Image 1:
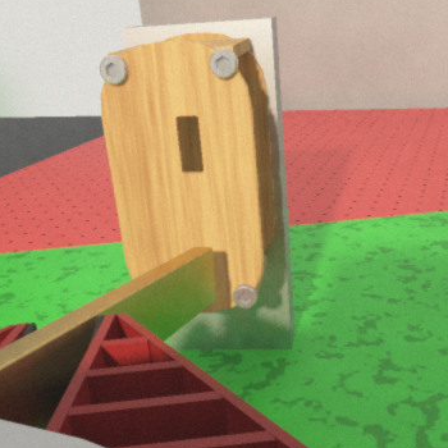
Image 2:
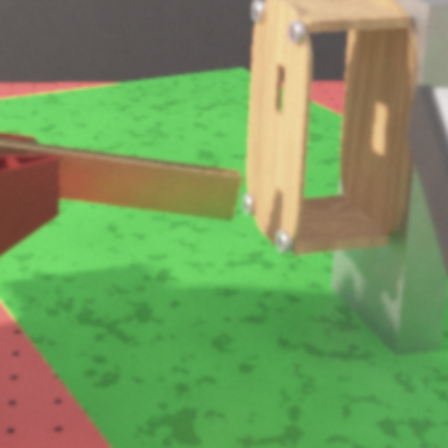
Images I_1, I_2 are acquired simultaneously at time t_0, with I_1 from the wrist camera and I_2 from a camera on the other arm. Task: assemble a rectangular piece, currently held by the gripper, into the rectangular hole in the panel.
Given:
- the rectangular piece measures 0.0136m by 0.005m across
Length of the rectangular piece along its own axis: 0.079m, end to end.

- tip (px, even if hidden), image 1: [205, 273]
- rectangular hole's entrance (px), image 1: [189, 145]
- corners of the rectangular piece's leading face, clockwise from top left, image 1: [196, 248], [211, 248], [214, 298], [199, 298]
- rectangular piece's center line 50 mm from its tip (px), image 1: [95, 345]
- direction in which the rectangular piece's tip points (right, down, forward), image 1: [0.28, -0.24, 0.93]
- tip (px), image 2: [236, 195]
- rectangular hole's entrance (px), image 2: [279, 89]
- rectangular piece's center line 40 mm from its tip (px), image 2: [92, 176]
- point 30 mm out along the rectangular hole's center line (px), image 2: [175, 96]
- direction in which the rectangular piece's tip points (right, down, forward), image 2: [0.98, 0.15, 0.15]
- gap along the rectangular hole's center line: 12.6 mm
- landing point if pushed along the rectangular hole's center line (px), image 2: [278, 191]
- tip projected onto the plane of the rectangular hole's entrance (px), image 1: [214, 254]
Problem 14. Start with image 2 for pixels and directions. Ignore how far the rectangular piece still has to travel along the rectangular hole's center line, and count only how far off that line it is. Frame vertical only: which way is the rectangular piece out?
Toward the bottom
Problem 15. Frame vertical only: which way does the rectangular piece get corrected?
Toward the top
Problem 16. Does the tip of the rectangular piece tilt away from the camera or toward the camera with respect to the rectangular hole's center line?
toward
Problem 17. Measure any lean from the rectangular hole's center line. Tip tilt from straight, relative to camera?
6° toward the camera.
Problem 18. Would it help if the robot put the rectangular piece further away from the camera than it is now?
No
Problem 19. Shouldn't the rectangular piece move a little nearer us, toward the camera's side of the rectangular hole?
Yes
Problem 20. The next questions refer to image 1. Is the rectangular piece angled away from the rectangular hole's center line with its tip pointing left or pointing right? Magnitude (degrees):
right, 10 degrees
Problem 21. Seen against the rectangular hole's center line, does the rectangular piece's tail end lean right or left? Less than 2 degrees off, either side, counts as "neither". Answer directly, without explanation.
left
